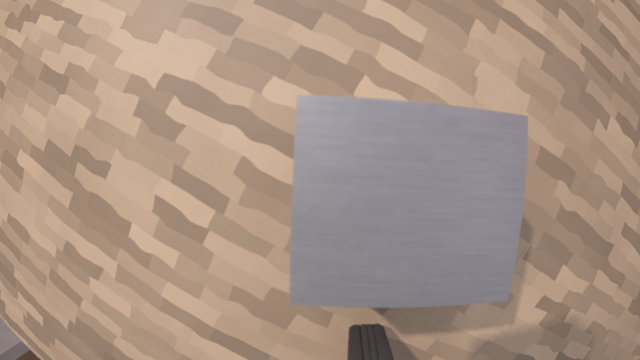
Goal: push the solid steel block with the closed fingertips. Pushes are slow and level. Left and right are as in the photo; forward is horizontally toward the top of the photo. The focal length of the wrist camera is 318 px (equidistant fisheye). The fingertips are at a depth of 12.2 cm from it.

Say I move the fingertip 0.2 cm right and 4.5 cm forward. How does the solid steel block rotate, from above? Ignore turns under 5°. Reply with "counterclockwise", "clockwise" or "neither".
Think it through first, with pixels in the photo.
The push goes from (365, 327) to (376, 223).
In the photo, it goes mostly up.
The center of mass is at (392, 194). Projected to the push's height, it's at (379, 187).
The push's line passes through the center of mass.
Pushing up, through the center of mass, slides it with almost no turn.
Answer: neither

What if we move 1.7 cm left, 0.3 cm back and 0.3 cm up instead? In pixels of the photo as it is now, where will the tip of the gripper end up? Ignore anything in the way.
(325, 336)
